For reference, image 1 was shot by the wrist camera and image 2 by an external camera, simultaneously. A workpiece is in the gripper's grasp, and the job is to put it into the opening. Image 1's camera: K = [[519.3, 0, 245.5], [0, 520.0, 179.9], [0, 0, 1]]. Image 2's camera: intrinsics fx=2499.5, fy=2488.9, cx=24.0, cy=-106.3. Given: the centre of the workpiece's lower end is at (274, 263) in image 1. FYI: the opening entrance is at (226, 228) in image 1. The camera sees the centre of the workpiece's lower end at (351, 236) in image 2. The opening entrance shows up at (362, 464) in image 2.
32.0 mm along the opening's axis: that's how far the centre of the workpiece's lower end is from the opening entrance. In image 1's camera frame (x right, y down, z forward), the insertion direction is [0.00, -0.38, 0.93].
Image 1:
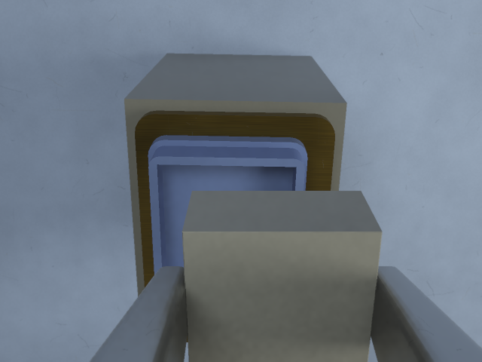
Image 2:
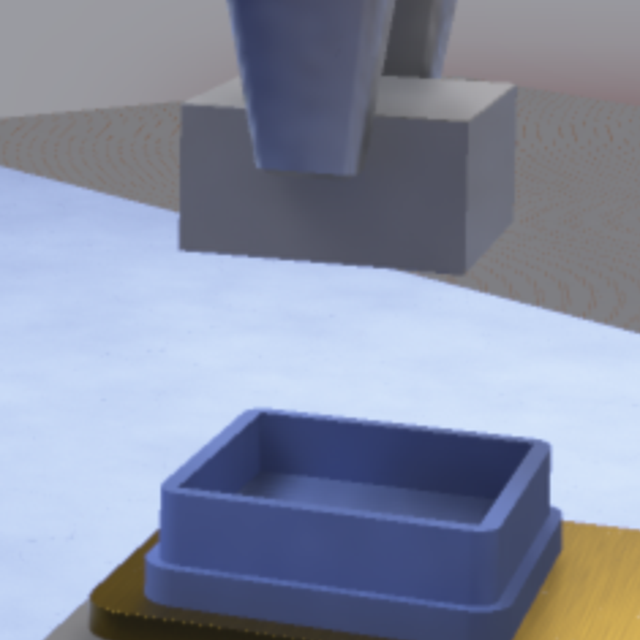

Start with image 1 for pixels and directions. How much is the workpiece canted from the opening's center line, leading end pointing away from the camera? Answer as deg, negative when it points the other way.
0

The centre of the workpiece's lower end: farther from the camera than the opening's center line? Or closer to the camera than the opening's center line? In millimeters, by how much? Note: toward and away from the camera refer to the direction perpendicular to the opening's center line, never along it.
Closer, 5.4 mm

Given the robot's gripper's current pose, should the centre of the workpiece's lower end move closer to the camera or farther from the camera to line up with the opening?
Farther

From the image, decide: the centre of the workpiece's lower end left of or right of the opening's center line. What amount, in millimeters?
Right, 14.4 mm

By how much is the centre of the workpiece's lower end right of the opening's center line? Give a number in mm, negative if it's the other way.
14.4
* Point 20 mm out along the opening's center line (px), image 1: (224, 259)
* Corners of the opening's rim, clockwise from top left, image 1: (156, 164), (296, 167), (289, 285), (162, 283)
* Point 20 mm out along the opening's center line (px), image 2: (364, 335)
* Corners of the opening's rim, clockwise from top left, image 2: (177, 487), (261, 412), (534, 443), (479, 525)
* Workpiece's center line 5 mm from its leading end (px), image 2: (352, 205)
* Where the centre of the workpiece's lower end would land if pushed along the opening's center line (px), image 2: (347, 436)
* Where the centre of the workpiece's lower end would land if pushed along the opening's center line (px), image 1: (269, 213)

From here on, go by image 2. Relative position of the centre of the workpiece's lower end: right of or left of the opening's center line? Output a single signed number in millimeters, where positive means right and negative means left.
-2.3

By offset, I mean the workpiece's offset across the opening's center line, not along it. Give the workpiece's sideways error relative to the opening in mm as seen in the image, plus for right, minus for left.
-2.3 mm
